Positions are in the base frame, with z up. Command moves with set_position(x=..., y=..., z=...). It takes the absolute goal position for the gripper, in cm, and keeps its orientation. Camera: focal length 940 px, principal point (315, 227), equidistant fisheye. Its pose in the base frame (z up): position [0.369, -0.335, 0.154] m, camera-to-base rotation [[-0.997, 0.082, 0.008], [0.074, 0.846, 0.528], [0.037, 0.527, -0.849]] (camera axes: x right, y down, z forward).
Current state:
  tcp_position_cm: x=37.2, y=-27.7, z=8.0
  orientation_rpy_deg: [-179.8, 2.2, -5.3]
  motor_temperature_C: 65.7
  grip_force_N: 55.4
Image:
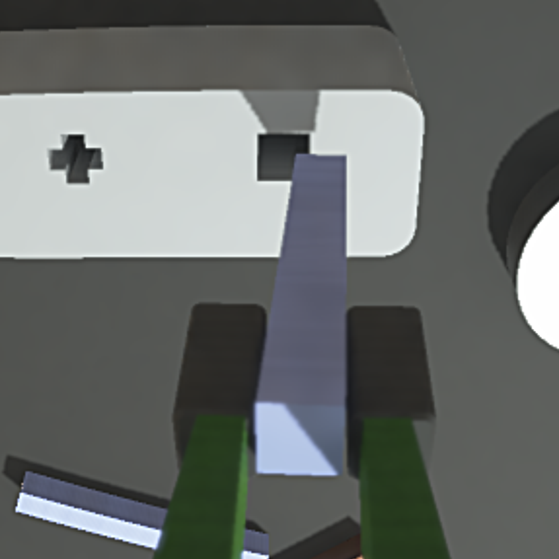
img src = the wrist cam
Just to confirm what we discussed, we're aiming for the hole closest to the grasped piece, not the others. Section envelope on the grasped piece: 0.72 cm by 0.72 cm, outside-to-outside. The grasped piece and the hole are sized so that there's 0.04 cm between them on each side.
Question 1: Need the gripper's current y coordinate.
-27.7 cm
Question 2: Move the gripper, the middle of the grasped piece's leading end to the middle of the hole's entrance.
set_position(x=37.7, y=-27.7, z=7.2)
